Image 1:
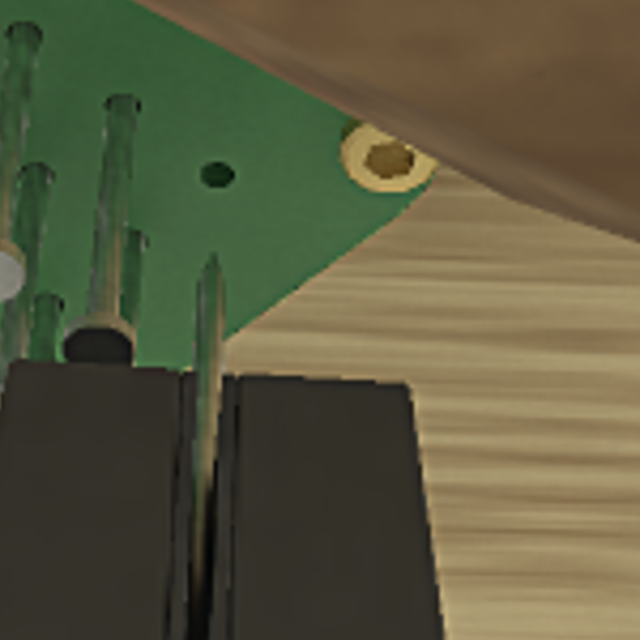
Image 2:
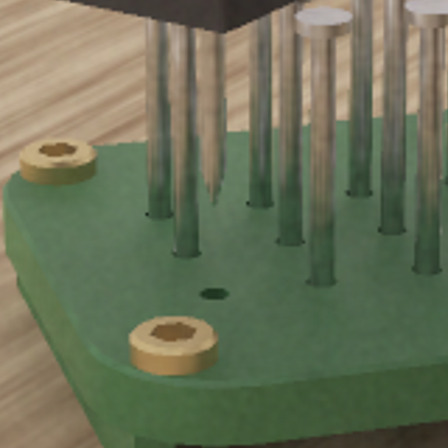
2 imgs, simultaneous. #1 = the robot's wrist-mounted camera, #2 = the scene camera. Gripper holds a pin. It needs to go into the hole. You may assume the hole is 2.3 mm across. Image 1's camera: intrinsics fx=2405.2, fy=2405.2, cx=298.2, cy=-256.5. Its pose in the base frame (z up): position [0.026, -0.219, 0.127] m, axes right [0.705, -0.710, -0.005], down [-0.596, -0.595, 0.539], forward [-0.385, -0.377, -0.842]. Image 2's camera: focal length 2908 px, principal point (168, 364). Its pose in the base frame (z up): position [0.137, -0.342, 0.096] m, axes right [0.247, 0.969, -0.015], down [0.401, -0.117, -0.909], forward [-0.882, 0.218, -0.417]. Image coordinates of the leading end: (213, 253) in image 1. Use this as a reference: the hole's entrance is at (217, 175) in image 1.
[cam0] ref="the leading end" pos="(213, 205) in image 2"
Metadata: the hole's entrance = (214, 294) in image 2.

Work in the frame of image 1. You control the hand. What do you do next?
It's lined up and straight, so guide it straight in.
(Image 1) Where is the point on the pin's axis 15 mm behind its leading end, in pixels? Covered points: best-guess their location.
(203, 441)
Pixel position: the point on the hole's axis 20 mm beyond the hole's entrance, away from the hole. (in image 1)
(205, 414)
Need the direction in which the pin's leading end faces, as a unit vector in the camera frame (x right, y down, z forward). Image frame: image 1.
[0.01, -0.54, 0.84]
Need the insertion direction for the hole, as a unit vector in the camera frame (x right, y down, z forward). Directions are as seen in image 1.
[0.00, -0.54, 0.84]
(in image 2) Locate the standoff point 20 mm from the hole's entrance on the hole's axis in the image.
(212, 36)
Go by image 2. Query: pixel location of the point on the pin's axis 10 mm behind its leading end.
(212, 75)
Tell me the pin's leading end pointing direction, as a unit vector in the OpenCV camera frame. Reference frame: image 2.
[0.01, 0.91, 0.41]
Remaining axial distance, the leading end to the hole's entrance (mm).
7 mm
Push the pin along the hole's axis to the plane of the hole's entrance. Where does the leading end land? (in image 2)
(214, 294)
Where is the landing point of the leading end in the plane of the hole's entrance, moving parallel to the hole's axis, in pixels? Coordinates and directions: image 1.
(217, 175)
